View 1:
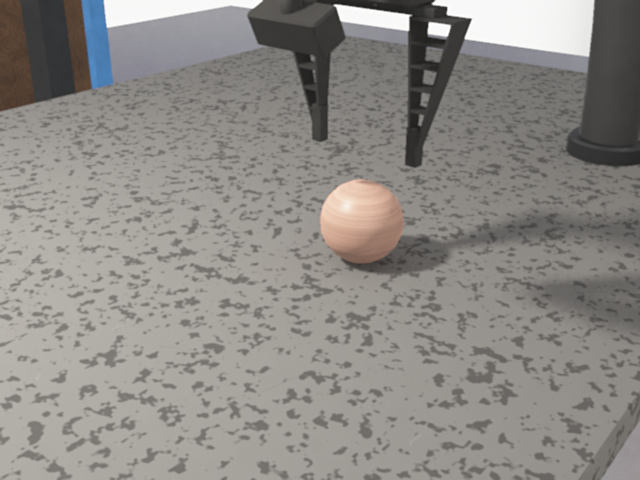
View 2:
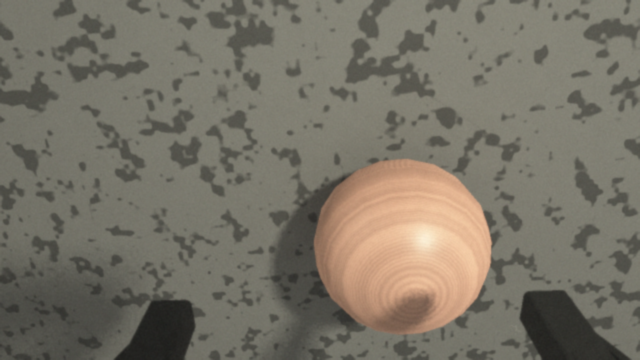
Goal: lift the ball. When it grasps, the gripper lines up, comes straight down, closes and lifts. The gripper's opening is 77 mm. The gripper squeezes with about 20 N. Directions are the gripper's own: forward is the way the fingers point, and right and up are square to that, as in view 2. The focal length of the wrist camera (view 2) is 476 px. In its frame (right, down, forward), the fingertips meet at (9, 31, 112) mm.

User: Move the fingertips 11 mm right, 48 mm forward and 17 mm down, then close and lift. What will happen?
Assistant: It slips out of the fingers as they lift.
